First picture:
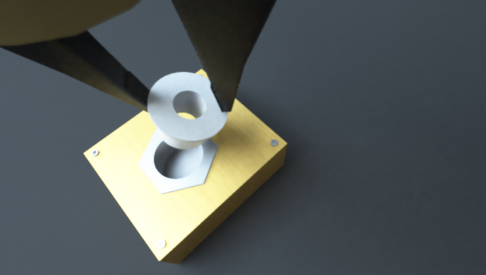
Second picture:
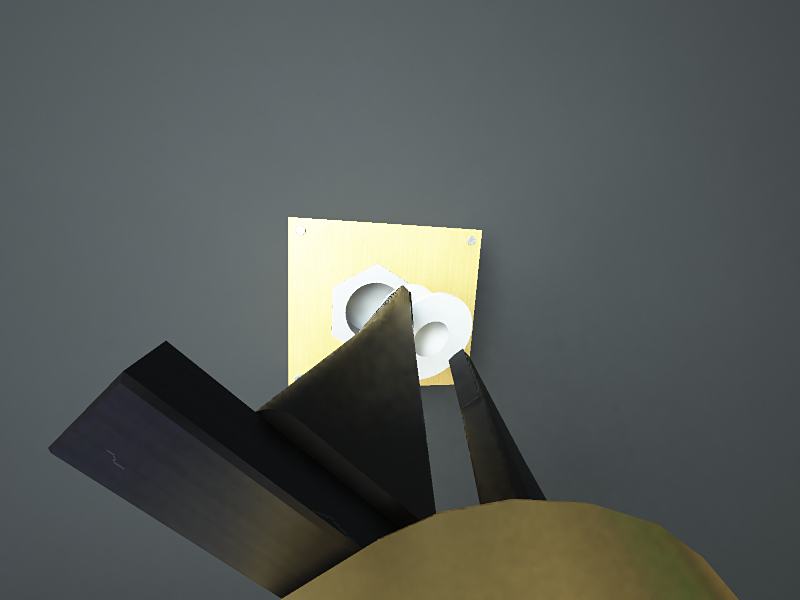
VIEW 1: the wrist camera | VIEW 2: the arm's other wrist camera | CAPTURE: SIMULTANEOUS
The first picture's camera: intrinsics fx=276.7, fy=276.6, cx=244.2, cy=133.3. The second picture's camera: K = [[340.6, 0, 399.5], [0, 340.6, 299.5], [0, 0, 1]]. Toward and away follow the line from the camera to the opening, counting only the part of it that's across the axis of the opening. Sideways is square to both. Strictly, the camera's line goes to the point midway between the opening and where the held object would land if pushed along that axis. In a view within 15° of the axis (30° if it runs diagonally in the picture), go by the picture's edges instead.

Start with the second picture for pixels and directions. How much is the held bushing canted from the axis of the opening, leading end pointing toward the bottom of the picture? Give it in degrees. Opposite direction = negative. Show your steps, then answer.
Leading end at (406,313)
20 mm back along its center line: (428,336)
If it were straight, that would be at (417,325)
The difference has a component of 13.3 px toward the bottom of the picture
At about 2.44 px/mm, that's 13.3 / 2.44 = 5.5 mm
Its back end leans asin(5.5 / 20) = 16° that way, so its leading end points toward the top of the picture
Final answer: -16
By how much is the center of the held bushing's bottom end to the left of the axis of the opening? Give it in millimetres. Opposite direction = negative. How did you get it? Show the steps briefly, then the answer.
Leading end at (406,313), opening at (375,312)
Gap along the axis ≈ 16.5 mm
Pushed straight in, it lands at (400,306)
Its miss has a component of 24.4 px right
Scale that way ≈ 2.01 px/mm
Offset = 24.4 / 2.01 = 12.1 mm
Final answer: -12.1
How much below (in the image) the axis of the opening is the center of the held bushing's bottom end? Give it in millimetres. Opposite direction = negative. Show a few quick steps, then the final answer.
Leading end at (406,313), opening at (375,312)
Gap along the axis ≈ 16.5 mm
Pushed straight in, it lands at (400,306)
Its miss has a component of 5.3 px toward the top of the picture
Scale that way ≈ 1.99 px/mm
Offset = 5.3 / 1.99 = 2.7 mm
Final answer: -2.7
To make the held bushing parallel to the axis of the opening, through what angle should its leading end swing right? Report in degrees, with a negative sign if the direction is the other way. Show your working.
Leading end at (406,313)
20 mm back along its center line: (428,336)
If it were straight, that would be at (417,325)
The difference has a component of 12.2 px right
At about 2.46 px/mm, that's 12.2 / 2.46 = 5.0 mm
Its back end leans asin(5.0 / 20) = 14° that way, so its leading end points left
Final answer: 14
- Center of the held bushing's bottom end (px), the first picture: (183,125)
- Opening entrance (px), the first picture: (178,155)
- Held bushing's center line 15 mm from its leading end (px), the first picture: (187,111)
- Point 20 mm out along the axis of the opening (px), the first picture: (168,139)
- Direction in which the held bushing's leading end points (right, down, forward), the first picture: [-0.31, 0.44, 0.84]
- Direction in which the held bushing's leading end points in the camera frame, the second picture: [-0.42, -0.43, 0.80]
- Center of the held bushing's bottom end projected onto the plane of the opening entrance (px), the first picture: (190,138)
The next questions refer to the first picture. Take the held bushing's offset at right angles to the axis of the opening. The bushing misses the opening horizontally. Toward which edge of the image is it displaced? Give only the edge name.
right
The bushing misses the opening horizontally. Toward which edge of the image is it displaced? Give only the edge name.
right
